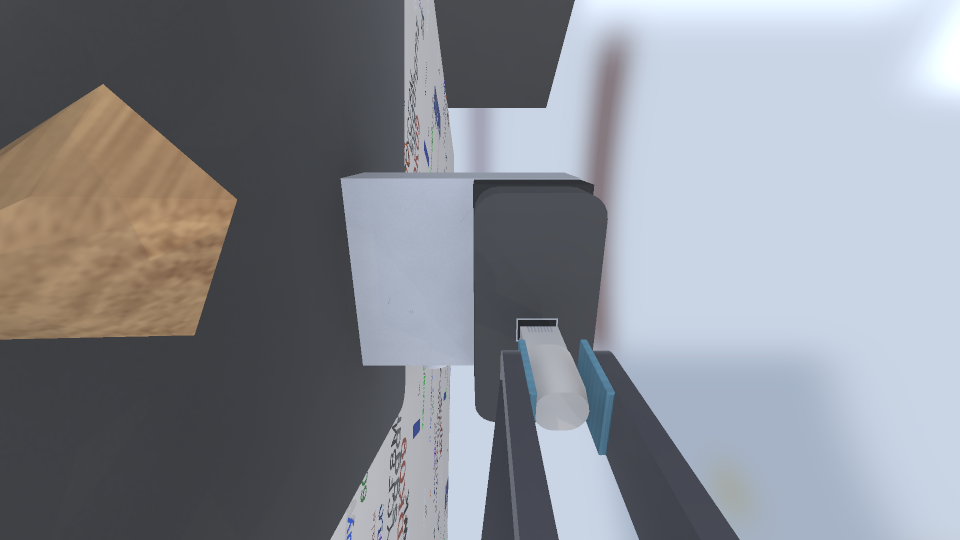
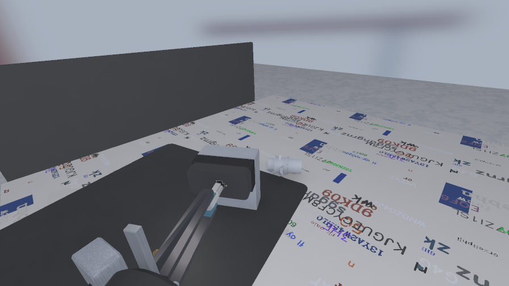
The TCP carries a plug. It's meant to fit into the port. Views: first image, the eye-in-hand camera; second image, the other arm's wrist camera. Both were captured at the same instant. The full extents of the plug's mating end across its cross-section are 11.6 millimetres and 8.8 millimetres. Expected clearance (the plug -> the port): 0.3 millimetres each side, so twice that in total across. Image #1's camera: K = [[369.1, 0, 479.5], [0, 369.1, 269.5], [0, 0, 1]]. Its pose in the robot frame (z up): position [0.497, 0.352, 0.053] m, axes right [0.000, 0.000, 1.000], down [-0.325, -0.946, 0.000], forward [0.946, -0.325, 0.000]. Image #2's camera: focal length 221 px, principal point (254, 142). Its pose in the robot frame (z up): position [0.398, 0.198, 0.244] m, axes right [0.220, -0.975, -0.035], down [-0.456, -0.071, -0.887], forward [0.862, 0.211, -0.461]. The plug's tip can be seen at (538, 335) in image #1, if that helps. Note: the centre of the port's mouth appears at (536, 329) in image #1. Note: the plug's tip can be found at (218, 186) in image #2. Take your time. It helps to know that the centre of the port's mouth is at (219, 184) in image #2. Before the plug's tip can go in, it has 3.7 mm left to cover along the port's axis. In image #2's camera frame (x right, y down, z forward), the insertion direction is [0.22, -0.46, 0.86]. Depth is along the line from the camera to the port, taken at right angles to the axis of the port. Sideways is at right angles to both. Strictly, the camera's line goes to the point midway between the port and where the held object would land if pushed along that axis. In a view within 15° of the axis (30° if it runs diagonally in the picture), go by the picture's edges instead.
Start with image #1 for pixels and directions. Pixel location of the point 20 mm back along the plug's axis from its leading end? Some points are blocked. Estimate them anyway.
(549, 373)
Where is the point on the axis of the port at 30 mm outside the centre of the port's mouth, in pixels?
(554, 388)
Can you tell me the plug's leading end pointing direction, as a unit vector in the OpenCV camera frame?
[0.00, -0.33, 0.95]
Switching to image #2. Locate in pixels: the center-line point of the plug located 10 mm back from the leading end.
(215, 191)
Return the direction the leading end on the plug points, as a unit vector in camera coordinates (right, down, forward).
[0.22, -0.46, 0.86]
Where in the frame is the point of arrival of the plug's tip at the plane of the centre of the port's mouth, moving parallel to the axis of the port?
(219, 184)
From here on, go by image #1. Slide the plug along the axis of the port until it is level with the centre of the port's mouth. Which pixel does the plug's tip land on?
(536, 329)
